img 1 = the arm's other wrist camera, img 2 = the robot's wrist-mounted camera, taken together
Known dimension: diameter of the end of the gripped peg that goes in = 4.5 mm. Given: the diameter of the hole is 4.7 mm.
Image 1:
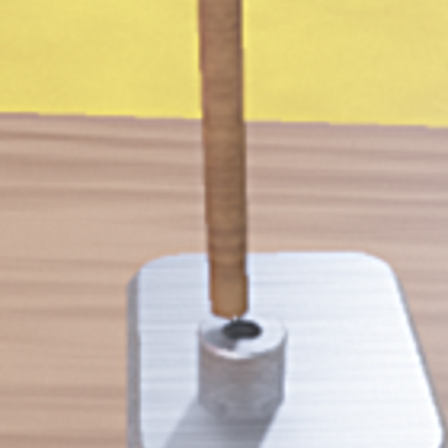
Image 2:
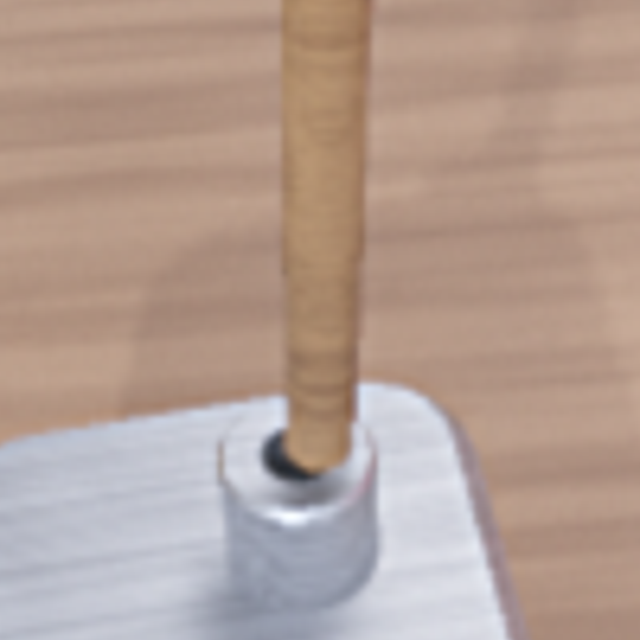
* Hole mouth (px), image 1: [242, 330]
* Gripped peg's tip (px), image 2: [320, 442]
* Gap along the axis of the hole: 2 mm
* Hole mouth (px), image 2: [296, 454]
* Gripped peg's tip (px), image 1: [229, 312]
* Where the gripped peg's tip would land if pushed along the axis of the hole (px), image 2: [321, 462]

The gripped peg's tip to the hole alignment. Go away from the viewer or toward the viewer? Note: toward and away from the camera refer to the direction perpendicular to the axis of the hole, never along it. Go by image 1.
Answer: Toward

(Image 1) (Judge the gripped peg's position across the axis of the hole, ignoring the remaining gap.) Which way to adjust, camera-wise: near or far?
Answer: Near.
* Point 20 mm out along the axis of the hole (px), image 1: [246, 155]
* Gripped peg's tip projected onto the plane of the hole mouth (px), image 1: [229, 325]
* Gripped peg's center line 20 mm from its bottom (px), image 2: [323, 206]
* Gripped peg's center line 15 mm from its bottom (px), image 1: [225, 175]

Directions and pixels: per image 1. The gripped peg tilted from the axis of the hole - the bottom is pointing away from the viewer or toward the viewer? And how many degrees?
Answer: 7.4° toward

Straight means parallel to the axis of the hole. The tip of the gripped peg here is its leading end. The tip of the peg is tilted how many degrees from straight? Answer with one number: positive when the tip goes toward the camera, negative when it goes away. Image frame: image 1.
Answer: +7.4°
